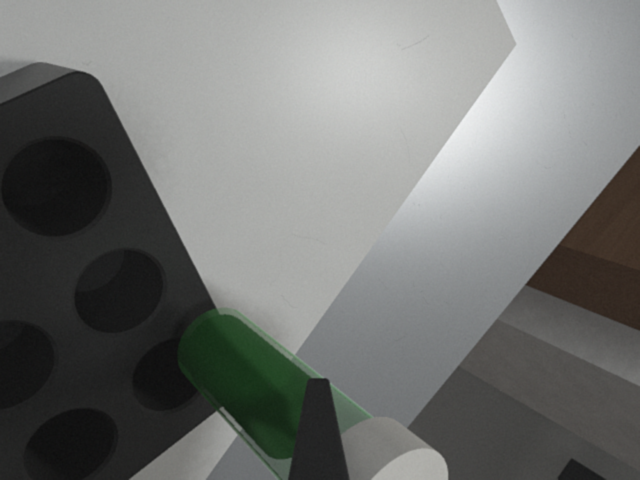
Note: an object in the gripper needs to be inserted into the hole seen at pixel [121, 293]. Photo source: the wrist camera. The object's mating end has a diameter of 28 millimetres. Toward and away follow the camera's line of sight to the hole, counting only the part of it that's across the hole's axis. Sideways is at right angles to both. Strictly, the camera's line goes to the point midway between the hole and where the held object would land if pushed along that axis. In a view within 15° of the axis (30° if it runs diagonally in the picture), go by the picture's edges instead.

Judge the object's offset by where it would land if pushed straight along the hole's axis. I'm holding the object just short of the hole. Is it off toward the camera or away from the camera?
It's off away from the camera.

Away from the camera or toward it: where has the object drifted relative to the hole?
Away from it

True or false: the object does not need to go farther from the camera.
True
